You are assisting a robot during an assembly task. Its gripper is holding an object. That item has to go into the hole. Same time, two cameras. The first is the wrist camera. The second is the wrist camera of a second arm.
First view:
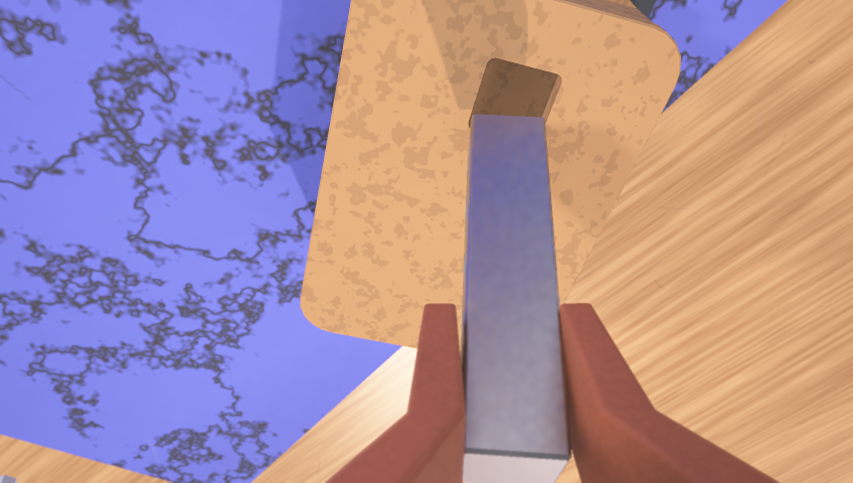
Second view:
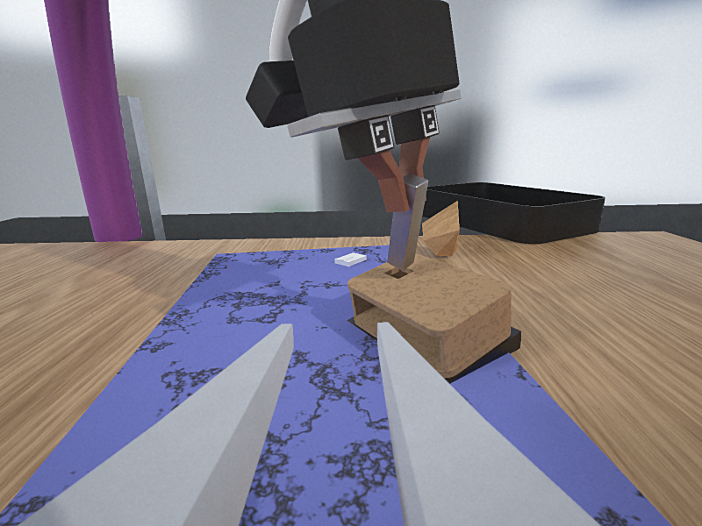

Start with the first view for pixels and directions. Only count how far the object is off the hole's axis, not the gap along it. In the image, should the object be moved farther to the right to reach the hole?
Yes
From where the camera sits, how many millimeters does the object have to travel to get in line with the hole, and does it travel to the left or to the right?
3.5 mm, to the right
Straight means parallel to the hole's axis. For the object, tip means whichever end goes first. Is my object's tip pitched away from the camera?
No.
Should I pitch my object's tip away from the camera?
Yes.
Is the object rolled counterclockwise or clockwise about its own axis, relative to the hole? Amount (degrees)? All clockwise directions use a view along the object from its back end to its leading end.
13° counterclockwise
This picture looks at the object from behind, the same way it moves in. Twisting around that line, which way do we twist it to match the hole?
Clockwise.
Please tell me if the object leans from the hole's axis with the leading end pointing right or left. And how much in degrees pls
9° right
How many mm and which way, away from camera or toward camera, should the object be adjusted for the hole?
3.1 mm toward the camera.
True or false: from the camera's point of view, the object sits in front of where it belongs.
False
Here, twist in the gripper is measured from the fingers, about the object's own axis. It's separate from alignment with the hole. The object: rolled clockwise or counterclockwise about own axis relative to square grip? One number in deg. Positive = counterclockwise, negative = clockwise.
0
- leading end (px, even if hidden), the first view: (504, 140)
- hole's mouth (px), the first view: (514, 103)
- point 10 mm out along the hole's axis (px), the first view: (520, 123)
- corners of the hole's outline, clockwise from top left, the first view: (488, 56), (564, 75), (536, 145), (466, 128)
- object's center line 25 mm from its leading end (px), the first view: (506, 247)
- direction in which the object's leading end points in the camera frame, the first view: [0.07, -0.80, 0.60]
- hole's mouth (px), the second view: (399, 271)
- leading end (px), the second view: (400, 262)
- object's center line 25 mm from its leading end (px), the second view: (405, 231)
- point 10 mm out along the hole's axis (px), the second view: (397, 258)
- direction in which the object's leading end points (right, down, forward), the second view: [-0.04, 0.79, 0.62]
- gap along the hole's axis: 0.0087 m
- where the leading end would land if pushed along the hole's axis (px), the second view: (401, 274)
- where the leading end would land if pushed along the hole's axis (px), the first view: (500, 122)
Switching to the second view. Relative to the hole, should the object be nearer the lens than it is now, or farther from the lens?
Farther
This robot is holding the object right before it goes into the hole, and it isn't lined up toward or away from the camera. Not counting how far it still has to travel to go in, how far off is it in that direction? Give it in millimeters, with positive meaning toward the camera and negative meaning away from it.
+4.4 mm
